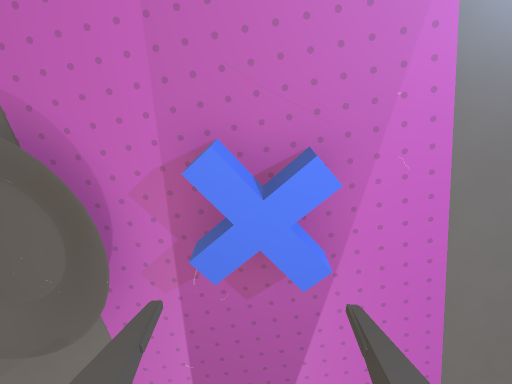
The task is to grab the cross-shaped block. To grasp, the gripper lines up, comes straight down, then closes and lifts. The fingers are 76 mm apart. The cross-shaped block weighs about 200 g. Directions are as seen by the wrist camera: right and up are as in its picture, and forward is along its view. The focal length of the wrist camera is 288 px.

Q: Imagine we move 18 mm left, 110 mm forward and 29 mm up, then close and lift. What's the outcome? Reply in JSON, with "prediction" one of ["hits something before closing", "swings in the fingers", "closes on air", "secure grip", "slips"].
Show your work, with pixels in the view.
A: Open fingertips: (185, 214) and (280, 216)
Their height above the table: 17 mm
Way in: a finger hits the cross-shaped block at (283, 222).
Answer: {"prediction": "hits something before closing"}

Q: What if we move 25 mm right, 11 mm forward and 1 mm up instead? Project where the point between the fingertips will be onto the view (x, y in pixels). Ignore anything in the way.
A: (310, 294)

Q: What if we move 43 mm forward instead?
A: (254, 275)

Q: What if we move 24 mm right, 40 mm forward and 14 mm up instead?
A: (298, 252)

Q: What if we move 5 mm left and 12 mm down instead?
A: (241, 334)
